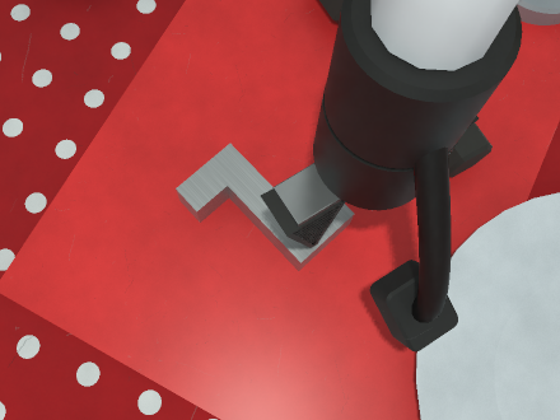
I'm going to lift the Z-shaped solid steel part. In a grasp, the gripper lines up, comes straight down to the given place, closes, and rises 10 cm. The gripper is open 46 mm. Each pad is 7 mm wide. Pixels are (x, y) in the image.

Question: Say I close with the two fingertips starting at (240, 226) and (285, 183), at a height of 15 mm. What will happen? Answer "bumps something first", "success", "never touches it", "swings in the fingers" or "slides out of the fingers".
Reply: success
